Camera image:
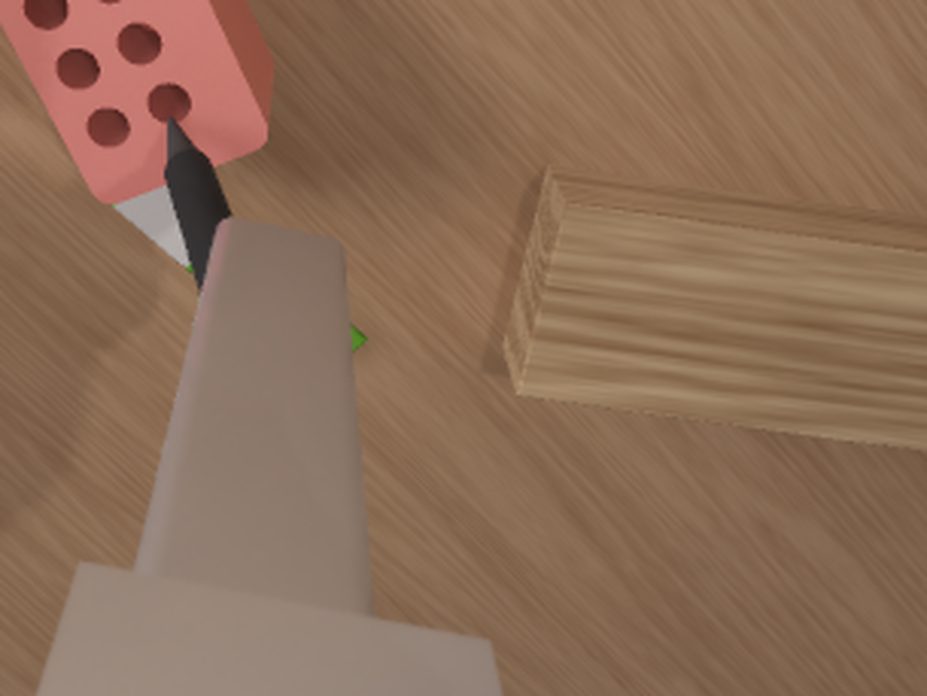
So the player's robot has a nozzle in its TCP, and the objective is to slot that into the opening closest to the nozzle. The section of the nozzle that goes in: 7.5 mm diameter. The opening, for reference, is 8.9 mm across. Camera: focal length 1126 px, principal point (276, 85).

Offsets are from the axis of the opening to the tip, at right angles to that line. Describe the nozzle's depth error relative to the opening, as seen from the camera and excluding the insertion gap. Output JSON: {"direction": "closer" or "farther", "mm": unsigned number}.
{"direction": "farther", "mm": 3}
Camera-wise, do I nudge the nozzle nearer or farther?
nearer
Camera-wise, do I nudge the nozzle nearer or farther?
nearer
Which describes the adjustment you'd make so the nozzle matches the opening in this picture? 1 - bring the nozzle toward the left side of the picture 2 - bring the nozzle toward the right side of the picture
1
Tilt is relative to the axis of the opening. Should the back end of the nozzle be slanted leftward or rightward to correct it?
It should be slanted leftward.
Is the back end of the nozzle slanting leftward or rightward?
It slants rightward.
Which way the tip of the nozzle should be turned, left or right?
It should be turned to the right.
